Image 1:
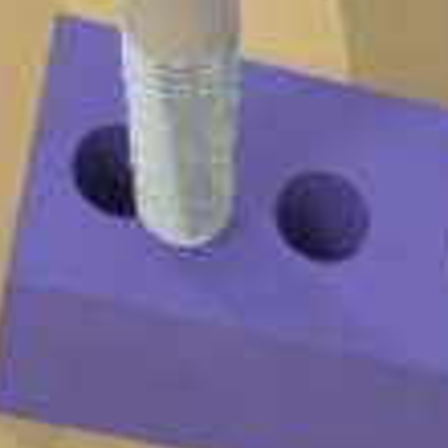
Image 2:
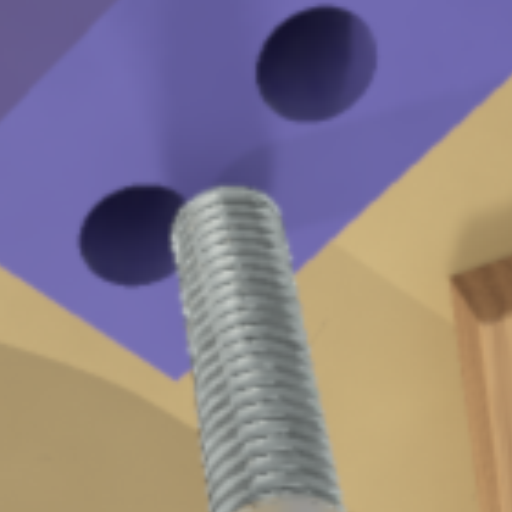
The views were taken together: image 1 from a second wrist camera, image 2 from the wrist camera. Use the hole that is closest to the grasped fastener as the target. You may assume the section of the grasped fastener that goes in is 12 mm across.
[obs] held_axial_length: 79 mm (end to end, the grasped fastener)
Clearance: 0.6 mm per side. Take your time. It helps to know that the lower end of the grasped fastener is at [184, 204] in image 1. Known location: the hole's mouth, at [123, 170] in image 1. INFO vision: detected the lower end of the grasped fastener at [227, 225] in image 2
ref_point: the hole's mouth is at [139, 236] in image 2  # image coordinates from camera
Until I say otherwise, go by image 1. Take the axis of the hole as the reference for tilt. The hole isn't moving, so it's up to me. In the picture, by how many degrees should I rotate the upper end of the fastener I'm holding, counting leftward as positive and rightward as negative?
-11°
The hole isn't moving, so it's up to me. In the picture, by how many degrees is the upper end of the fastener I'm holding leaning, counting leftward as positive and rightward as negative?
11°
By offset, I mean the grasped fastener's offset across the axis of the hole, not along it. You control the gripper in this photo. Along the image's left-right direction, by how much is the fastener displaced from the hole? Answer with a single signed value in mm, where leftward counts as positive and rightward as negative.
-8.6 mm
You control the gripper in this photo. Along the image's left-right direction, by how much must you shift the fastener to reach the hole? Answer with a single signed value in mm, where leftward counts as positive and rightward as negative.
+8.6 mm
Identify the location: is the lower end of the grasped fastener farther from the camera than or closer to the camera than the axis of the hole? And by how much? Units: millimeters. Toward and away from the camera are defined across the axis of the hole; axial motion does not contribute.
Closer, 3.2 mm
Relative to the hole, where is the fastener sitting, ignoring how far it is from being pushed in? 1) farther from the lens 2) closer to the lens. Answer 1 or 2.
2
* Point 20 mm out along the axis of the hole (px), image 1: [149, 86]
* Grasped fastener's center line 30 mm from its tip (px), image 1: [181, 68]
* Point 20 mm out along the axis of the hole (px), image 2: [179, 349]
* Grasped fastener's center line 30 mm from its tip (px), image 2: [265, 446]
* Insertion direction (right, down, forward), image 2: [-0.28, -0.59, 0.75]
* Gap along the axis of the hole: 3.3 mm
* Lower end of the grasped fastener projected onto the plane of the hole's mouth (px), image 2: [220, 208]
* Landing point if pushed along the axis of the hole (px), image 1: [180, 216]
